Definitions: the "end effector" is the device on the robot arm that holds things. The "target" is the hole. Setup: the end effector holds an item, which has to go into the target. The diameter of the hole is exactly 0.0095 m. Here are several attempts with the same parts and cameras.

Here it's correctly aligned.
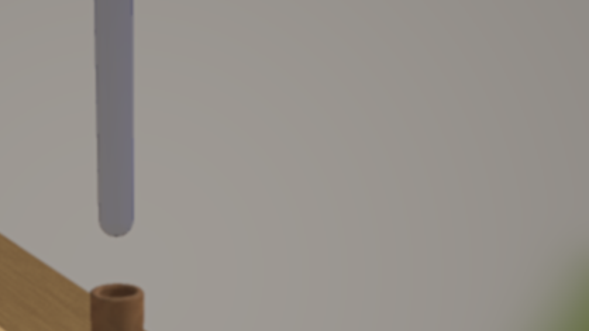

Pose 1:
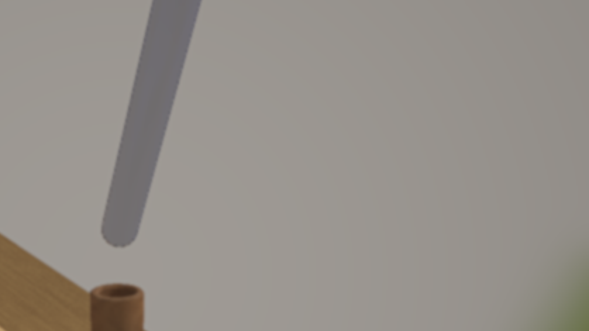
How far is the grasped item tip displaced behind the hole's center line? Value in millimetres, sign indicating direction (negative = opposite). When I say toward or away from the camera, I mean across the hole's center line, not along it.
-5

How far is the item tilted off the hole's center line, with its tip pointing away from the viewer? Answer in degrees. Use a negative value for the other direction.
19

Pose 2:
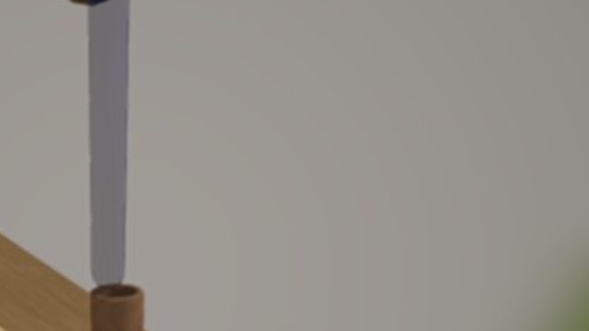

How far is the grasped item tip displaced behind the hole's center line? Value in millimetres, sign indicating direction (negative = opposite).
3

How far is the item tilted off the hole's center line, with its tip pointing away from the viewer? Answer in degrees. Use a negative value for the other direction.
8

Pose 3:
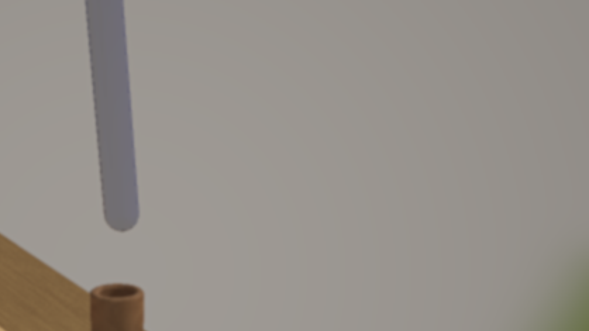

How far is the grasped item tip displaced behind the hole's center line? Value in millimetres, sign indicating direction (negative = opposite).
0

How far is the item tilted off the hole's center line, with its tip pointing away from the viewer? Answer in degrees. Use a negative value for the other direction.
-5

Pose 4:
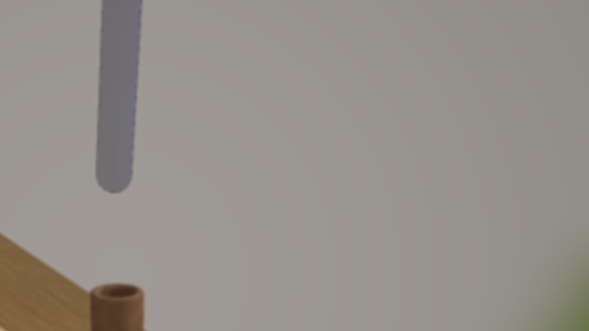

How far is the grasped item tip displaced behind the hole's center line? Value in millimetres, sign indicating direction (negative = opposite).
-1

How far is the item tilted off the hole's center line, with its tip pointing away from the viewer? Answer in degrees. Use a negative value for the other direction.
2

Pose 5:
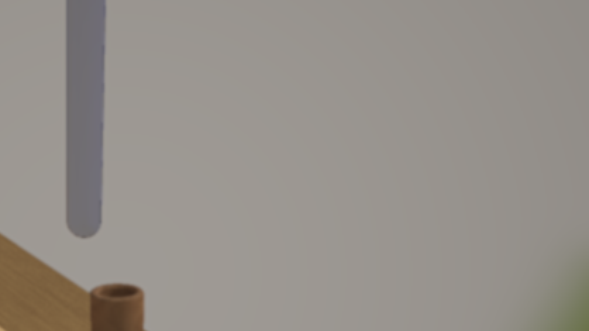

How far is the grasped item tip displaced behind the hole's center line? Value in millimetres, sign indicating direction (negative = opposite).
1

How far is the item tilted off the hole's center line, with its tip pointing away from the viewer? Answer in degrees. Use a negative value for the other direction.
1

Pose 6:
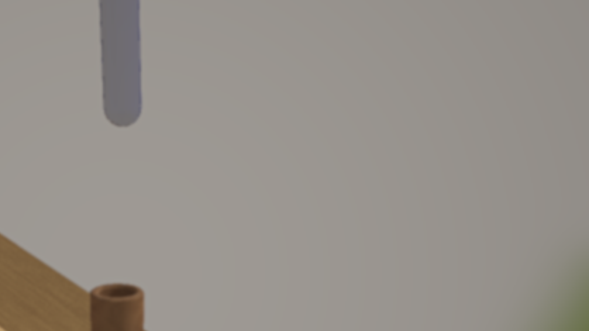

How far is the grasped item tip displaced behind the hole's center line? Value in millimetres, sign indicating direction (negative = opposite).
-3

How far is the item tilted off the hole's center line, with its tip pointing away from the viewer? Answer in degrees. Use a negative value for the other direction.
-2
